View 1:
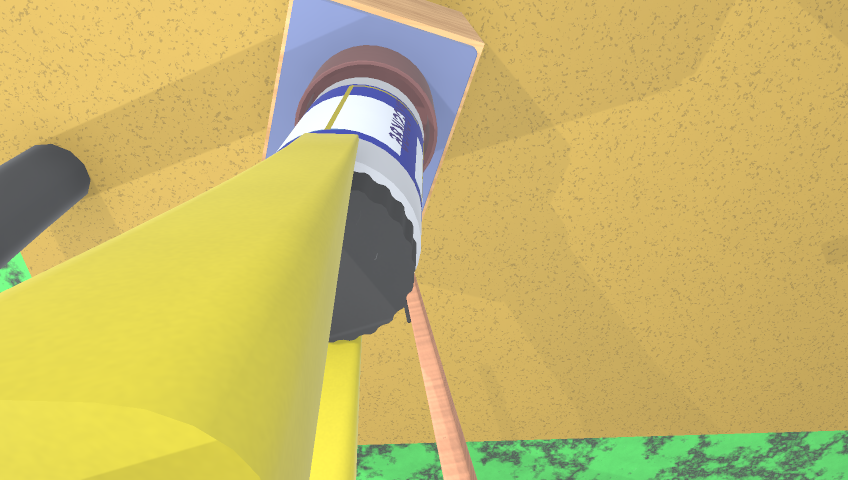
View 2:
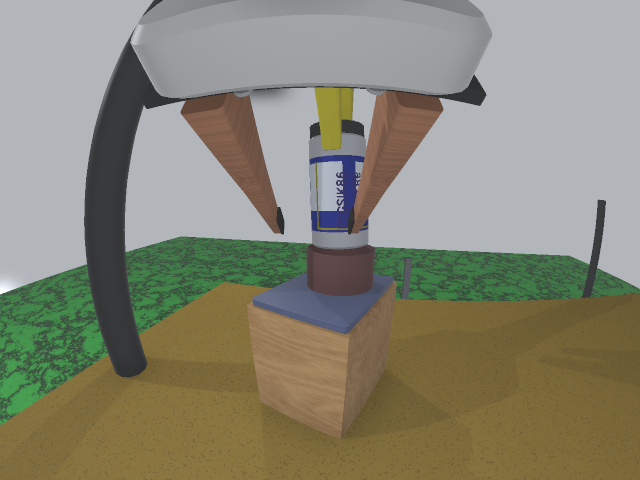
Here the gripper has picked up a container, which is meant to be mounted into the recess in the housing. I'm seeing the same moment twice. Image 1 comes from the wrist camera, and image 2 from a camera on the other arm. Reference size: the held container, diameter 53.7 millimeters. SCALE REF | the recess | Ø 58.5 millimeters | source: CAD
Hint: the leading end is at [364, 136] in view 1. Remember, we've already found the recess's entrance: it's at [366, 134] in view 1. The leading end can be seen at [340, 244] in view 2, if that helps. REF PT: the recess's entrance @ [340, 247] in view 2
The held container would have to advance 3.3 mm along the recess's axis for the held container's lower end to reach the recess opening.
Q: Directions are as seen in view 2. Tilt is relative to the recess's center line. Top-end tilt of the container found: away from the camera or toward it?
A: The top end is tilted 2° away from the camera.

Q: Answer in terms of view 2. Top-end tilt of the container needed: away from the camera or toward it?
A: The top end needs tilting 2° toward the camera.

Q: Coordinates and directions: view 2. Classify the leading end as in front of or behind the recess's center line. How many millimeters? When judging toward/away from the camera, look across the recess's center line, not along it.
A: 0 mm

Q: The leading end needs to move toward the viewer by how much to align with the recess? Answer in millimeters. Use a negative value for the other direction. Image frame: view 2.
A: 0

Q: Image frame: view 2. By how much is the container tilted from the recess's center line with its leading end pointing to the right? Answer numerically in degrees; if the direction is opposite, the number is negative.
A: 2
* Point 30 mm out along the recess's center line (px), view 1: [362, 158]
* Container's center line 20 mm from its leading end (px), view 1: [359, 151]
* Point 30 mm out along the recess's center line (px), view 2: [341, 216]
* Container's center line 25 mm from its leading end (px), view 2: [339, 217]
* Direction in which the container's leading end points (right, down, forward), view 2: [0.03, 0.99, 0.16]
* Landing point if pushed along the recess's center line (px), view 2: [340, 247]
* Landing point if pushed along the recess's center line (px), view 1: [365, 134]

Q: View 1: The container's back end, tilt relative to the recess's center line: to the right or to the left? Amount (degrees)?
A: 3° left

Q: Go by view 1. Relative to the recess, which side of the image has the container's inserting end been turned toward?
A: Right
